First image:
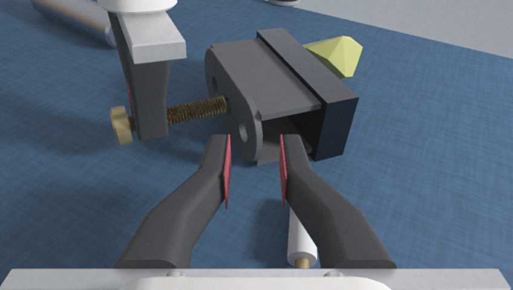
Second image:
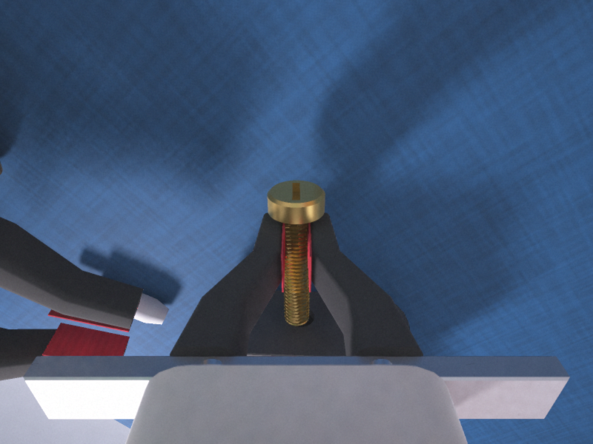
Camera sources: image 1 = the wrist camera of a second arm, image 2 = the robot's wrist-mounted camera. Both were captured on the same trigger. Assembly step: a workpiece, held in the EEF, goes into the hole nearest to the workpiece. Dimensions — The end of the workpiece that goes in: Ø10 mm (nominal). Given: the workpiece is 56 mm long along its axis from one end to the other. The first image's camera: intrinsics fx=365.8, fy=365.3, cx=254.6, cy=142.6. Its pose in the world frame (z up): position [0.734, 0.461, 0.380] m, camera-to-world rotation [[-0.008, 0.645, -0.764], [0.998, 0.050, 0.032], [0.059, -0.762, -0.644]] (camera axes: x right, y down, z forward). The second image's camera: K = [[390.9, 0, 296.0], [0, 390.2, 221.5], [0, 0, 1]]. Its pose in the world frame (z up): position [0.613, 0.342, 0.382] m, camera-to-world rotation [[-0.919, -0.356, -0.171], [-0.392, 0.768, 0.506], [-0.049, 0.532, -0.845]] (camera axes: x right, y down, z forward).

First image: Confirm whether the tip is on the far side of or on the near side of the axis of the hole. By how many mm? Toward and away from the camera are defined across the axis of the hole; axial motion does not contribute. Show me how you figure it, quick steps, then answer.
The first image: tip at [224, 104], hole at [227, 107]
The second image: tip at [296, 317], hole at [300, 316]
Let g be the gap along the axis, d the offset away from the first image's camera, and s the offset downward in the first image
s ≈ -1.7 mm
In the first image it looks 1.7 mm out along the axis: 0.96 g + 0.28 d = 1.7
In the second image it looks -1.6 mm across the axis (right is positive): 0.83 d - 0.56 s = -1.6
Solving: g = 2.7 mm, d = -3.1 mm
Answer: 3.1 mm to the near side

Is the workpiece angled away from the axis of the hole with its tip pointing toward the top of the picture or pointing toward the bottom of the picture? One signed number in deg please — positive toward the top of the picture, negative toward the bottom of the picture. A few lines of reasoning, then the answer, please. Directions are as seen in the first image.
Tip at [224, 104]
50 mm back along its center line: [126, 125]
If it were straight, that would be at [126, 122]
The difference has a component of 2.7 px toward the bottom of the picture
At about 2.08 px/mm, that's 2.7 / 2.08 = 1.3 mm
Its tail end leans asin(1.3 / 50) = 1° that way, so its tip points toward the top of the picture
Answer: 1

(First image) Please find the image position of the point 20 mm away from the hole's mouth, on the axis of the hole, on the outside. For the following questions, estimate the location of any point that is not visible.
[191, 113]

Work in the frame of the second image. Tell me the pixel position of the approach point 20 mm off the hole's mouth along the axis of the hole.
[301, 278]

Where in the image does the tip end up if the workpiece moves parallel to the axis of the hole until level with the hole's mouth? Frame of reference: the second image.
[296, 322]

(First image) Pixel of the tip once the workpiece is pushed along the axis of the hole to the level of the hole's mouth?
[228, 103]
